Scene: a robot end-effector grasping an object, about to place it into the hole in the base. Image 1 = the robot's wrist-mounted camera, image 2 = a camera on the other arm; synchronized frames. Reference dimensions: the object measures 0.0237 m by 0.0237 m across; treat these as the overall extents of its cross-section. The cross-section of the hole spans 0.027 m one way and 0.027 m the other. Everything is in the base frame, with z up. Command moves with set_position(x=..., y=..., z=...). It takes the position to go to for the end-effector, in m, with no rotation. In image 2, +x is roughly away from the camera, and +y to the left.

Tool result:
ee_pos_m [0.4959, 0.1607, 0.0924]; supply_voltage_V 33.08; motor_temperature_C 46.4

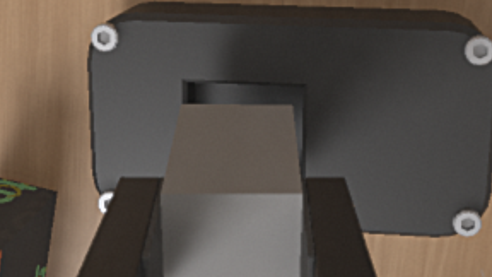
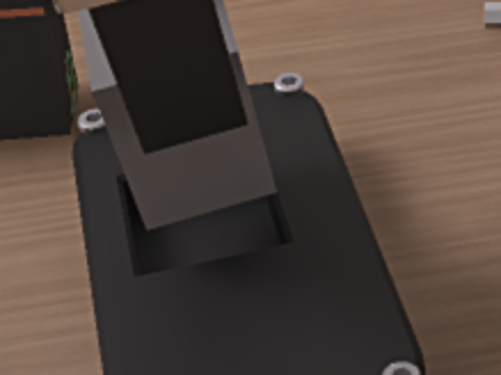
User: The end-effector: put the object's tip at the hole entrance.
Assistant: set_position(x=0.4957, y=0.1617, z=0.0817)

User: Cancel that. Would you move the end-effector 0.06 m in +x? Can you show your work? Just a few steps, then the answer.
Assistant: Now at [0.4959, 0.1607, 0.0924]
Move by [0.0600, 0.0000, 0.0000]
x: 0.4959 + 0.0600 = 0.5559
y: 0.1607 + 0.0000 = 0.1607
z: 0.0924 + 0.0000 = 0.0924
Answer: set_position(x=0.5559, y=0.1607, z=0.0924)

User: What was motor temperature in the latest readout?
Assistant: 46.4 C
